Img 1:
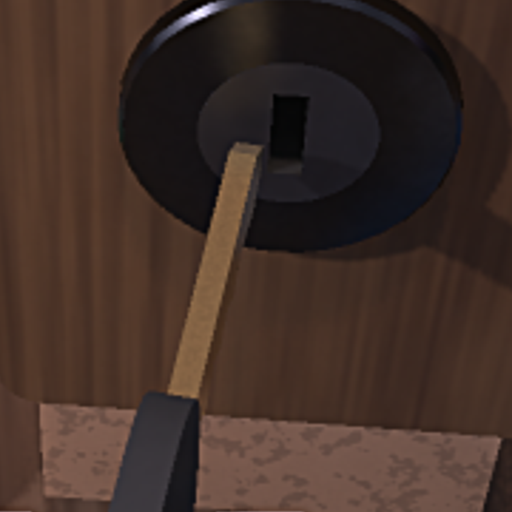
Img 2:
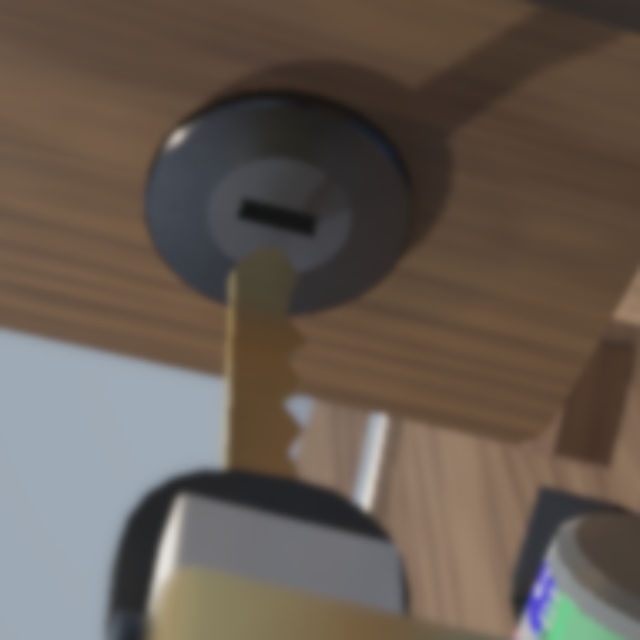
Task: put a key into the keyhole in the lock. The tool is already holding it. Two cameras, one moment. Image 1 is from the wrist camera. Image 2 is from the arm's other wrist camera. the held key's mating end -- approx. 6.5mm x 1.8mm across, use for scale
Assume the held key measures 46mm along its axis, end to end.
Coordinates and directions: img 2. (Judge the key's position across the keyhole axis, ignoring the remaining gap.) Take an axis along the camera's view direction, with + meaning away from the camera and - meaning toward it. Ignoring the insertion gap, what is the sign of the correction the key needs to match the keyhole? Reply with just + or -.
-
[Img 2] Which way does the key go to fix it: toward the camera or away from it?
Toward the camera, 2.5 mm.
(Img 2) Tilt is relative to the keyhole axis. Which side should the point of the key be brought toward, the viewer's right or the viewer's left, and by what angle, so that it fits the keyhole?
The viewer's right, 2°
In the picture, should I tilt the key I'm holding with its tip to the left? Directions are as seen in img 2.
No
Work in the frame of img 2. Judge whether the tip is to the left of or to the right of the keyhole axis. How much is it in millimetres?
left, 0.5 mm
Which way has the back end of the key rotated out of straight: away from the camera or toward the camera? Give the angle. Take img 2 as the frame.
Away from the camera, 7°
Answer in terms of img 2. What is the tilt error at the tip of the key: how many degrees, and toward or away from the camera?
7° toward the camera
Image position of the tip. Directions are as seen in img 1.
(249, 154)
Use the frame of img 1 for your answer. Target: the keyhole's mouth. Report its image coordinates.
(287, 135)
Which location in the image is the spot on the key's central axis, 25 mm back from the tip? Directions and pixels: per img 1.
(175, 451)
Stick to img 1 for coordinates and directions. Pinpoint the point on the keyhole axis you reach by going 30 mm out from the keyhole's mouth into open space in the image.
(263, 483)
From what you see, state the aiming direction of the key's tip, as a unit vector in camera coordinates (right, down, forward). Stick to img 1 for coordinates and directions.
[0.22, -0.85, 0.48]
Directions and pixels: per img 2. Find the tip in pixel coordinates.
(270, 254)
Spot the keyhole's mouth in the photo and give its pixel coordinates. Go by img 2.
(279, 217)
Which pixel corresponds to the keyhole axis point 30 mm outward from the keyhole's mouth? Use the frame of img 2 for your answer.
(262, 467)
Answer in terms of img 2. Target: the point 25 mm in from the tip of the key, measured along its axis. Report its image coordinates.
(264, 489)
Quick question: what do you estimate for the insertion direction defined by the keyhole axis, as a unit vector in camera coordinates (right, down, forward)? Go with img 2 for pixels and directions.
[-0.01, -0.65, 0.76]
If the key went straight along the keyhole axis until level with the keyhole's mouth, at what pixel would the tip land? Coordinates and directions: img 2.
(271, 239)
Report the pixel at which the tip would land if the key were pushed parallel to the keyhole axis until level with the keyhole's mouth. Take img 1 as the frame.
(251, 132)
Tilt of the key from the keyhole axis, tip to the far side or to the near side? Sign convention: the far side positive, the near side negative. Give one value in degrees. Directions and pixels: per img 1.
-3
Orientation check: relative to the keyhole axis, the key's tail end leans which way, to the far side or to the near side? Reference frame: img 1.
far side
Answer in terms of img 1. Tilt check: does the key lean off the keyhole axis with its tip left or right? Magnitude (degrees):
right, 7°
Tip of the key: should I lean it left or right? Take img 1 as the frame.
Left.
